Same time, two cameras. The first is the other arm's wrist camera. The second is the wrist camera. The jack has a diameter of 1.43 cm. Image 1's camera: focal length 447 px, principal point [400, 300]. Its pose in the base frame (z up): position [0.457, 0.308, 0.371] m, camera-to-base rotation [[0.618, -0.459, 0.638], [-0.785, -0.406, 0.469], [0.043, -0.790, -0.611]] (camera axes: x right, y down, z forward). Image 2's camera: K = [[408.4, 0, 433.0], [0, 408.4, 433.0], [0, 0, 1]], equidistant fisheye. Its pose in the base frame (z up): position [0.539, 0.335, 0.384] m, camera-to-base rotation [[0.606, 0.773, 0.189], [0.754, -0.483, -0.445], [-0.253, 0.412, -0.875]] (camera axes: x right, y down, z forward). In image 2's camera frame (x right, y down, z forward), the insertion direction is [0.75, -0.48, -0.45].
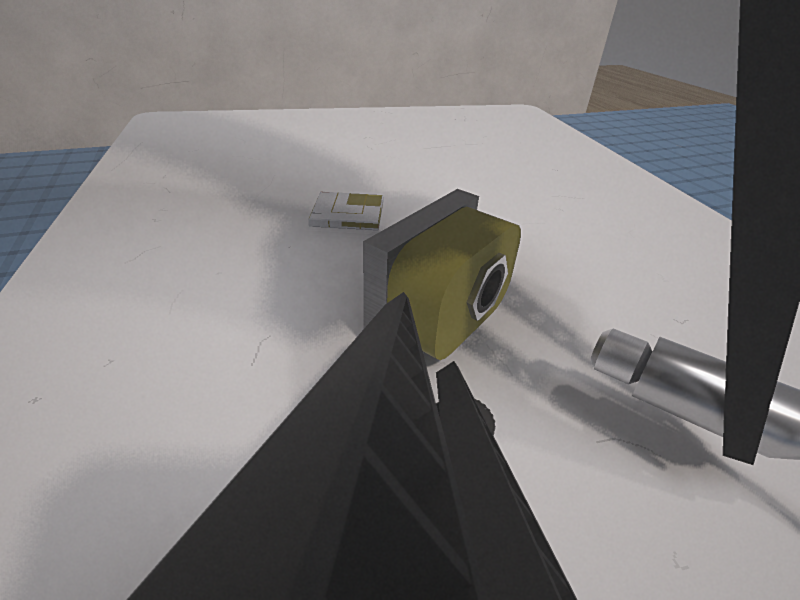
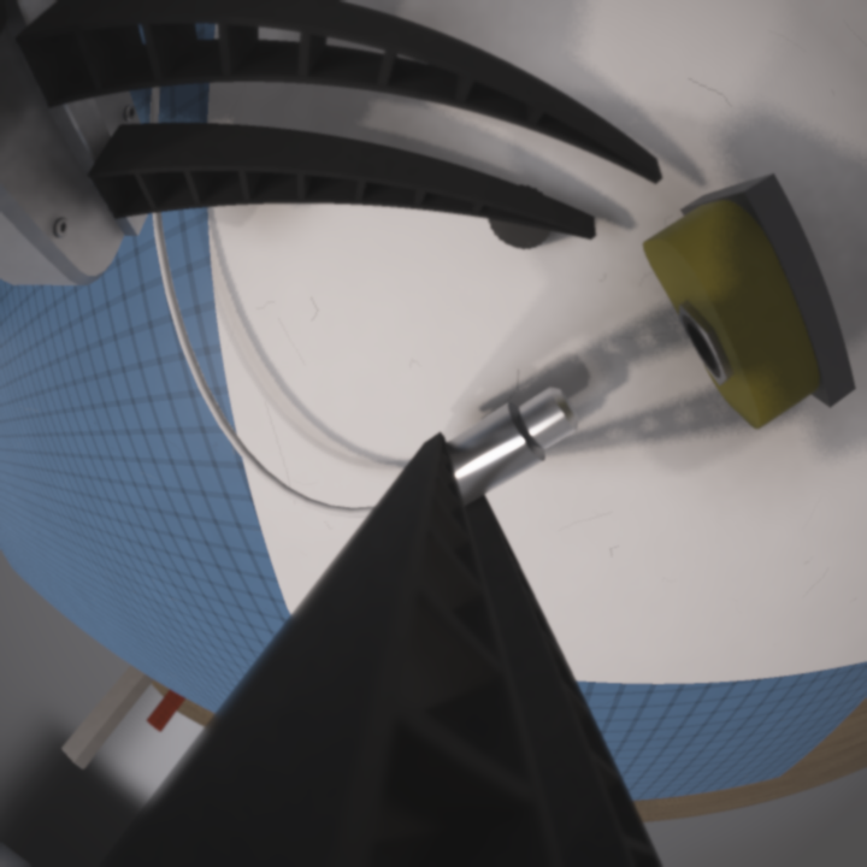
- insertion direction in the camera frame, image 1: [-0.78, -0.41, 0.47]
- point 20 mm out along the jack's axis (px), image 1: [543, 312]
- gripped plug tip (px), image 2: [569, 404]
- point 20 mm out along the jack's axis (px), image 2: [641, 383]
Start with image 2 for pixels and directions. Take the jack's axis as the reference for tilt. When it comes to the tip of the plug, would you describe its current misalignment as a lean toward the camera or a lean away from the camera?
Away
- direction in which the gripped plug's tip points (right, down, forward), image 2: [0.76, -0.50, -0.41]
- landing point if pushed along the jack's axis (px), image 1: [483, 294]
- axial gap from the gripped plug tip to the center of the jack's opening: 39.6 mm
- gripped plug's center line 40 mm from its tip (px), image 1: [751, 410]
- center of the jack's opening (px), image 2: [701, 346]
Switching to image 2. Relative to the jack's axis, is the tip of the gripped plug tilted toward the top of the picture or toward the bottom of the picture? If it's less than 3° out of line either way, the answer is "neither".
neither
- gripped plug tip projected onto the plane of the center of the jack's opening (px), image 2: [693, 328]
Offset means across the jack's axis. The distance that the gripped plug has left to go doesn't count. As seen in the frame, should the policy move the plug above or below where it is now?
Below
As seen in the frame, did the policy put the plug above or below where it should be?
Above
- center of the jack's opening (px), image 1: [491, 288]
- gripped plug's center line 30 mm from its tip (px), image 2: [480, 459]
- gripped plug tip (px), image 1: [596, 346]
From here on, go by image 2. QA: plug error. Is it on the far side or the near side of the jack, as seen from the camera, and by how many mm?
Near side, 2.6 mm
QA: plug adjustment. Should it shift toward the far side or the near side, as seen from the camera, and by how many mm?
Far side, 2.6 mm
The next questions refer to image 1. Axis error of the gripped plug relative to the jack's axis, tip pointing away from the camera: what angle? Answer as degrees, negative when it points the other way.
1
